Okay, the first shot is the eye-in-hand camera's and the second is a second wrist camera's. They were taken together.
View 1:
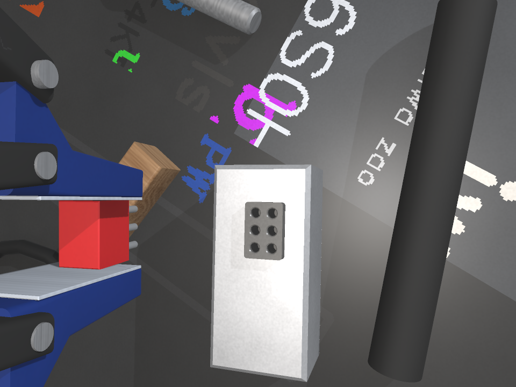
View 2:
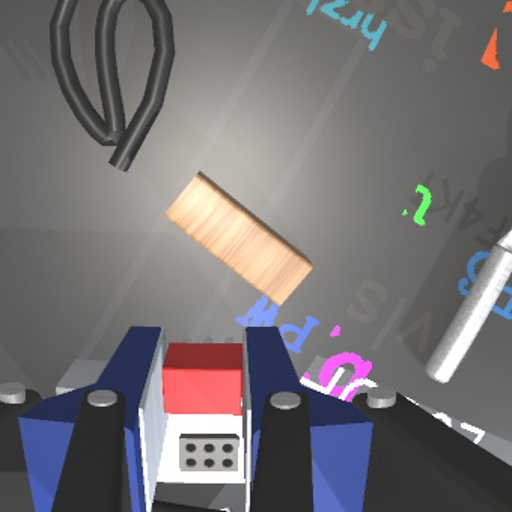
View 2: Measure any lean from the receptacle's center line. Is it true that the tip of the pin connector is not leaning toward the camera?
No
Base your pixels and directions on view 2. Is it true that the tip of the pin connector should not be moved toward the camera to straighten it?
Yes
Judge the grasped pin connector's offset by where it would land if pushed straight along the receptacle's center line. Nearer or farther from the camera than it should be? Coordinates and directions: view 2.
nearer
